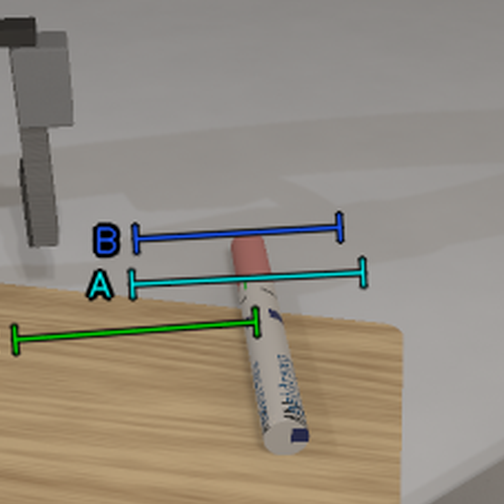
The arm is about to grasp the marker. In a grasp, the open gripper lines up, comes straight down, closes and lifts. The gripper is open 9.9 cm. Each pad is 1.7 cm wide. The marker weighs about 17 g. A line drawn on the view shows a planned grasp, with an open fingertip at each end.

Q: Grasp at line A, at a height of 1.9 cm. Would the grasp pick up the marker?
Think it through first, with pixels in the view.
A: Open fingertips: (132, 284) and (363, 272)
Way in: clear.
Between the pads: nothing. They close 0.3 cm short of it.
Answer: No.
